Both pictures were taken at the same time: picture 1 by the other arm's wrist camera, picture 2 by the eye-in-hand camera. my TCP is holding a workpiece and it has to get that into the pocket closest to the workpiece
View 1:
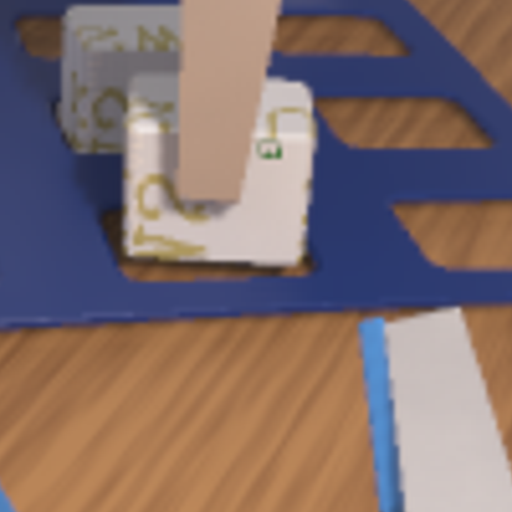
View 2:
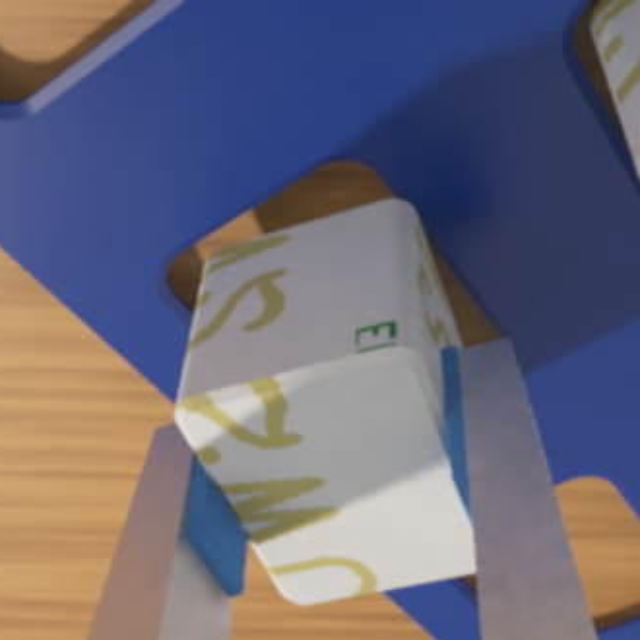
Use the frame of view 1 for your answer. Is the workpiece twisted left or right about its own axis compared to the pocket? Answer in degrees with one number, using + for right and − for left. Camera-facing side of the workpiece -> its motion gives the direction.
-15

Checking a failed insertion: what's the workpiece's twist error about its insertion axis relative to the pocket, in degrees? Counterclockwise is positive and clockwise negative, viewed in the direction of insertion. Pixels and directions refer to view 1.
-15°

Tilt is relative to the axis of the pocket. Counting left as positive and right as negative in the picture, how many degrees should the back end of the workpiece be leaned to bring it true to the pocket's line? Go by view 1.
-2°

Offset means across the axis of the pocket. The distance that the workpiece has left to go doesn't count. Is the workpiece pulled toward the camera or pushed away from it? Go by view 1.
pushed

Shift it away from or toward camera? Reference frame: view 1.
Toward

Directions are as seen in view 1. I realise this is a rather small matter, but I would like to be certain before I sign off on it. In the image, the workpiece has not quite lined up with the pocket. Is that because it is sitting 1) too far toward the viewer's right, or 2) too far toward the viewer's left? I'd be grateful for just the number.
1

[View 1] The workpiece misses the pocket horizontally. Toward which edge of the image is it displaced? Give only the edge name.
right

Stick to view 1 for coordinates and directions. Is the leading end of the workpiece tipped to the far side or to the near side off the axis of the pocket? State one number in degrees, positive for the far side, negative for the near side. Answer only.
1
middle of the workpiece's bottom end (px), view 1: (212, 231)
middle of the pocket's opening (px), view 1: (206, 236)
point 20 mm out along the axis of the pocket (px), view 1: (216, 146)
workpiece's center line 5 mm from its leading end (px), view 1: (213, 209)
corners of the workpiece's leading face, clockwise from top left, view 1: (132, 199), (293, 207), (297, 266), (126, 257)
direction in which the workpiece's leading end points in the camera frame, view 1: [-0.04, 0.78, 0.63]
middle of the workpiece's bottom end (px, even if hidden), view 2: (350, 334)
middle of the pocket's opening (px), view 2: (342, 324)
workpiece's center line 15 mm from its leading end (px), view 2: (347, 414)
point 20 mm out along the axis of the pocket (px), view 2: (341, 437)
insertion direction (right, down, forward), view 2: [0.02, -0.74, 0.68]
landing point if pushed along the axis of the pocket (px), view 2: (350, 329)
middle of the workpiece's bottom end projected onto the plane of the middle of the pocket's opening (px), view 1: (212, 235)
